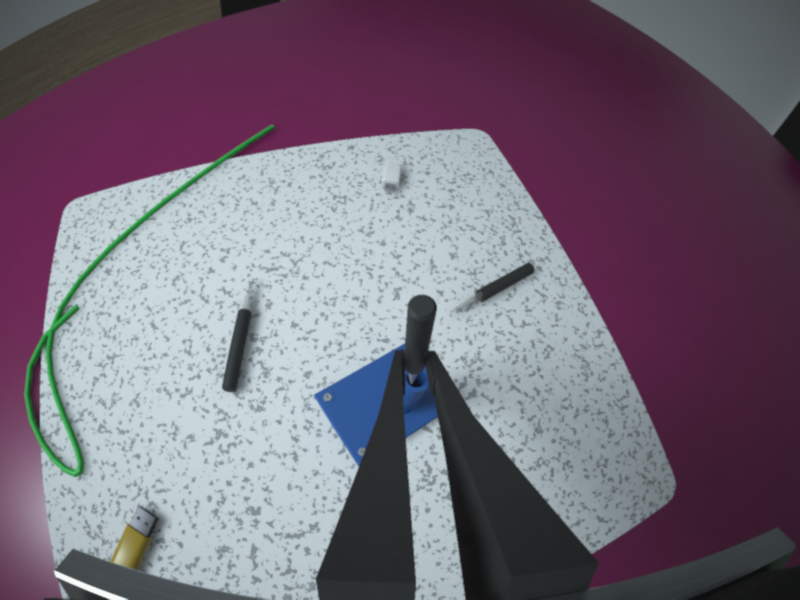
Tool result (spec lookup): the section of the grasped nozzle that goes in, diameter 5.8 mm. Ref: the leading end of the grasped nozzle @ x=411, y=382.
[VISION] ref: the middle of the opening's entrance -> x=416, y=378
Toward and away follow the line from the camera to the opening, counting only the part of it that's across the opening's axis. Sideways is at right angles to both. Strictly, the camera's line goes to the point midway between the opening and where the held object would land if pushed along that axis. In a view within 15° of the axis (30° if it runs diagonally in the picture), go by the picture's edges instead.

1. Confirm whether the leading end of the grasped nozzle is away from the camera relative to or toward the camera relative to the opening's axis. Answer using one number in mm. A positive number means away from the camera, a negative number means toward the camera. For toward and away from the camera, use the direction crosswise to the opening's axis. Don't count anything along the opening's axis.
-3.5

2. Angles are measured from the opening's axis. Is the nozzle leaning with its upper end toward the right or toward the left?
Its upper end is leaning toward the left.

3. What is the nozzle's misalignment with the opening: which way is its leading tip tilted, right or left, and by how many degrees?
Right, 5 degrees

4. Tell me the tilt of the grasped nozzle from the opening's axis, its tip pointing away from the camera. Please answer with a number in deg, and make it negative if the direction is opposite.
4

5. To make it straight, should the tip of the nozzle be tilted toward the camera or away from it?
The tip should be tilted 4° toward the camera.
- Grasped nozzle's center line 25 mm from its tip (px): x=414, y=363
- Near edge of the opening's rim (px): x=411, y=386
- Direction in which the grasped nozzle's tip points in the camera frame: [-0.02, 0.48, 0.88]
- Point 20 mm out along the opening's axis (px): x=424, y=361
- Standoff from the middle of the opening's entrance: 1.6 mm
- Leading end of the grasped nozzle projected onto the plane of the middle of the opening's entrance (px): x=411, y=383
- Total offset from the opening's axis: 3.6 mm
